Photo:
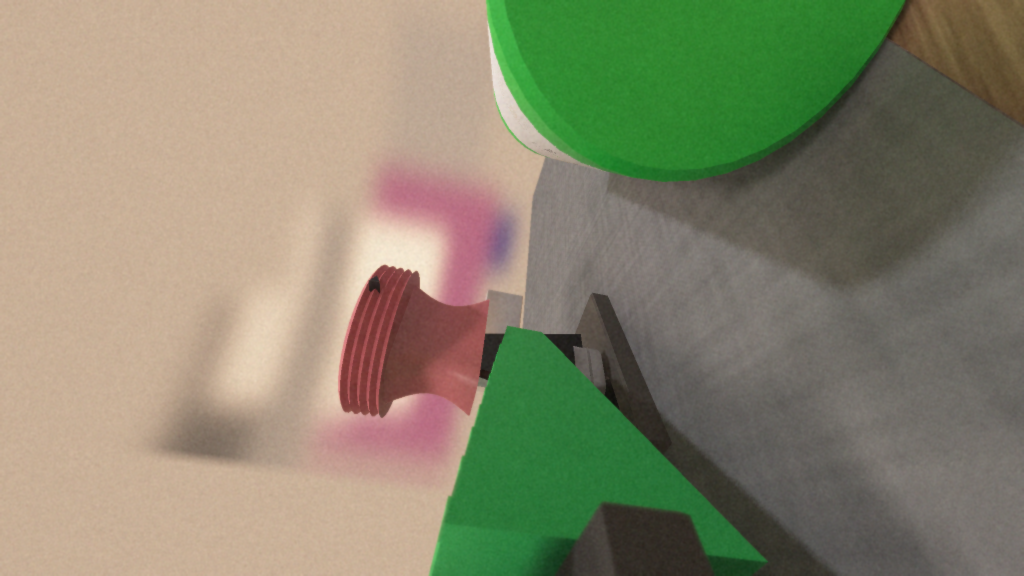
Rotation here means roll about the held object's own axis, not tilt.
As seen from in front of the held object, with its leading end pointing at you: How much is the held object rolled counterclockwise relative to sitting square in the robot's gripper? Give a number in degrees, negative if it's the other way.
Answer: +12
